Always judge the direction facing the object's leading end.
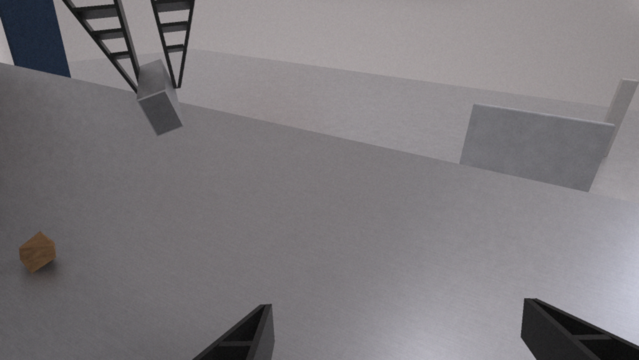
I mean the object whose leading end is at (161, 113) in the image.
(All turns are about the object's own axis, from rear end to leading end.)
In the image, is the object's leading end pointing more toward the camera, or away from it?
Toward
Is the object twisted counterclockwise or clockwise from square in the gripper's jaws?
Counterclockwise
